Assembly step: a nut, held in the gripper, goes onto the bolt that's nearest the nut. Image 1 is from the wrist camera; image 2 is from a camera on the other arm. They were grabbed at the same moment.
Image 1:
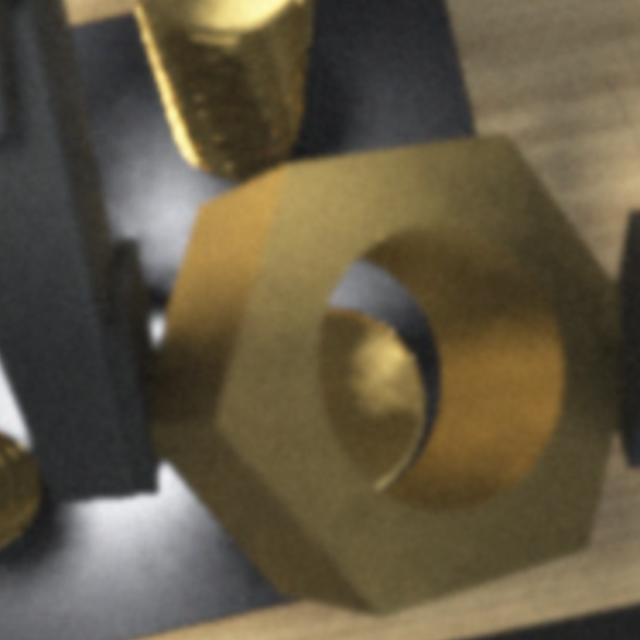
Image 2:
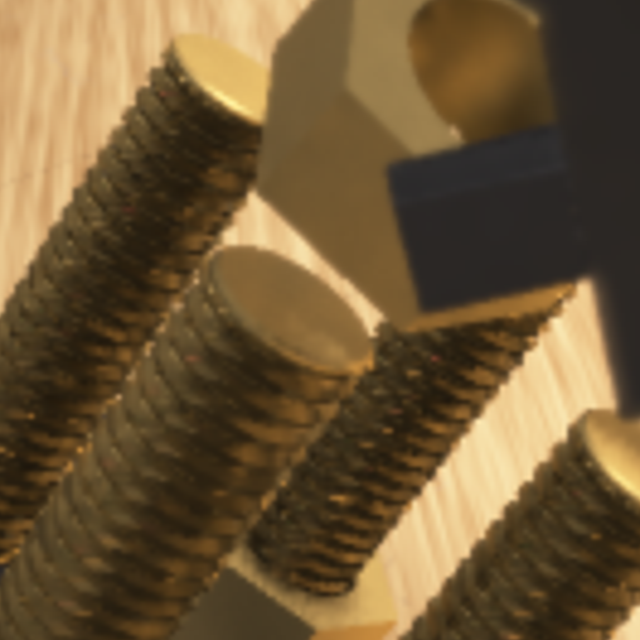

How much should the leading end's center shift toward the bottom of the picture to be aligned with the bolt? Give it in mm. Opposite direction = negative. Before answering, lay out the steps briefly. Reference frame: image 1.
Leading end at (337, 378), bolt at (326, 406)
Gap along the axis ≈ 17.3 mm
Pushed straight on, it lands at (327, 385)
Its miss has a component of 20.8 px toward the top of the picture
Scale that way ≈ 10.28 px/mm
Offset = 20.8 / 10.28 = 2.0 mm
=> 2.0
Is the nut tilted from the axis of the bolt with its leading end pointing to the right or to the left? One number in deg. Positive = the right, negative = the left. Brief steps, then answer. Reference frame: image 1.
Leading end at (337, 378)
10 mm back along its center line: (397, 372)
If it were straight, that would be at (344, 374)
The difference has a component of 54.1 px to the right
At about 13.04 px/mm, that's 54.1 / 13.04 = 4.1 mm
Its rear end leans asin(4.1 / 10) = 24° that way, so its leading end points to the left
=> -24
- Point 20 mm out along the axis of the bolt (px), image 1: (338, 402)
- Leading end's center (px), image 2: (407, 180)
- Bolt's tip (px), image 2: (295, 302)
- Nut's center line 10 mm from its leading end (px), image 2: (463, 123)
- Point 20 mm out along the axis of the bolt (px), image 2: (406, 147)
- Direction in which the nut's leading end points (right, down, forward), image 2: [-0.60, 0.50, 0.62]
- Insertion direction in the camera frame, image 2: [-0.59, 0.75, 0.28]
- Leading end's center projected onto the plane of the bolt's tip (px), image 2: (312, 313)
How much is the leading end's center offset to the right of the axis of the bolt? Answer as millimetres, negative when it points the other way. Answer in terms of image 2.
2.0
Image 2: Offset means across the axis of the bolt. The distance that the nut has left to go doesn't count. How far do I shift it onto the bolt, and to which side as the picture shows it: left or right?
2.0 mm to the left
